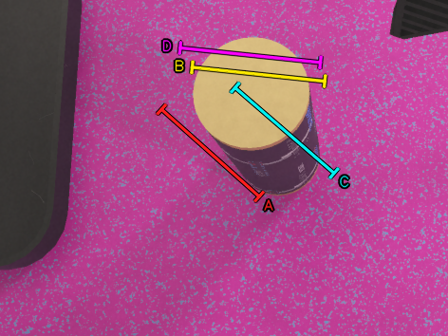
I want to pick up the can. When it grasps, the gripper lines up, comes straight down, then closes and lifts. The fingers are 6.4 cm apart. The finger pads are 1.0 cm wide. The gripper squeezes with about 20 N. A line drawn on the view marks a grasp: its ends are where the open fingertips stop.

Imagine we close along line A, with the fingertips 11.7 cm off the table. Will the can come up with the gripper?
No
